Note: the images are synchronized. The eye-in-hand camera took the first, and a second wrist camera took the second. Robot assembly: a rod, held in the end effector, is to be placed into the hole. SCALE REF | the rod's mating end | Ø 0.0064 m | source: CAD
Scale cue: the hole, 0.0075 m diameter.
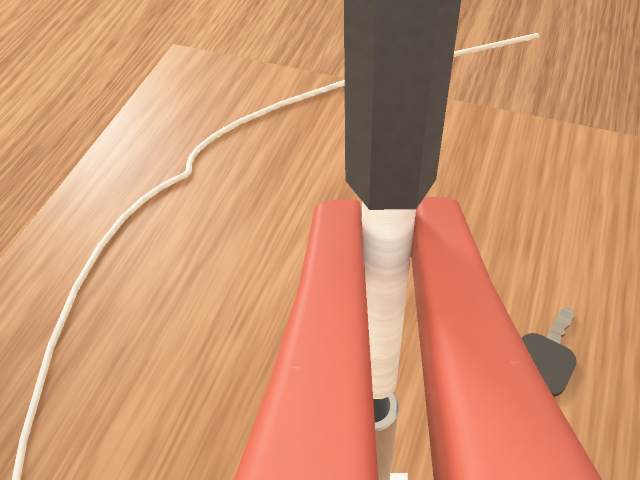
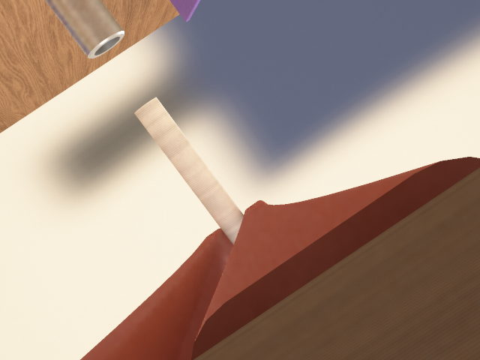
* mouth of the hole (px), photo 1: (370, 404)
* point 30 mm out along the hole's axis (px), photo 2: (183, 148)
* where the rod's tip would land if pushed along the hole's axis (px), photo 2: (101, 46)

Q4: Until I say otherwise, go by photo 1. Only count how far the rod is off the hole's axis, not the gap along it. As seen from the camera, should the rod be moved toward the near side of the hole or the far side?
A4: far

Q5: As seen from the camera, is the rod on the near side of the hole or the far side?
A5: near
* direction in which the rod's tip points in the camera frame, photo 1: [0.03, 0.63, 0.78]
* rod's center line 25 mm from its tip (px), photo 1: (382, 299)
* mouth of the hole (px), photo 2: (107, 46)
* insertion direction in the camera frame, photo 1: [0.03, 0.63, 0.78]
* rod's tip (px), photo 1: (377, 381)
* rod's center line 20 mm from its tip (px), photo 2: (196, 173)
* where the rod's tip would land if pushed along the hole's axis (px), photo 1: (374, 422)
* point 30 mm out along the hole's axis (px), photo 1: (375, 321)
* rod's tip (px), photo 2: (145, 105)
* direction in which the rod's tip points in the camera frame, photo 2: [-0.58, -0.80, -0.14]

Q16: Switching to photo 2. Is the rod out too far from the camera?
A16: No

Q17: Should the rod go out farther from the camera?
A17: Yes

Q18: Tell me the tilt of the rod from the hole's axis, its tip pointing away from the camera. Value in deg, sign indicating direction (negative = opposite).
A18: 0
